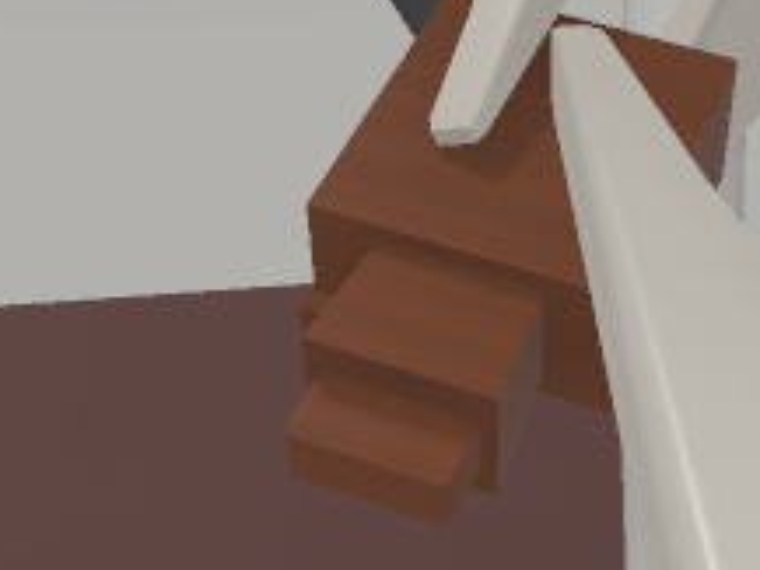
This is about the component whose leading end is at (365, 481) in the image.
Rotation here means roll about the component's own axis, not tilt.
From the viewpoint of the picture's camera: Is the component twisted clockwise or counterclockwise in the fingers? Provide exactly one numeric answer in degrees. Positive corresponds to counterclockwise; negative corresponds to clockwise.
-25
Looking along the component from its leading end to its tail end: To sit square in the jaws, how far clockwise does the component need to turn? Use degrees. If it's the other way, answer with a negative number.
-25
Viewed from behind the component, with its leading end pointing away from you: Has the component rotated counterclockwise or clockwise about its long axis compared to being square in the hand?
counterclockwise
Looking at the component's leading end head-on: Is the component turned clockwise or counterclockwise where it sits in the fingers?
clockwise
